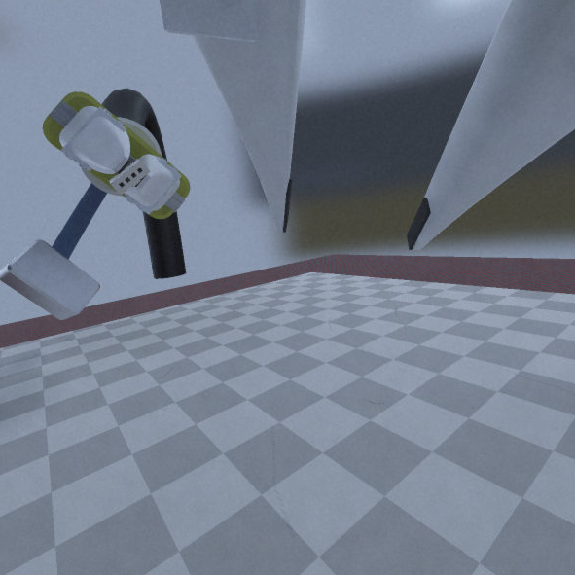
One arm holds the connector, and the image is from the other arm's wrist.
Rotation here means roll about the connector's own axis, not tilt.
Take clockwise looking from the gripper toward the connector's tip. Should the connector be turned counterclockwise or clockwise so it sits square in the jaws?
Clockwise
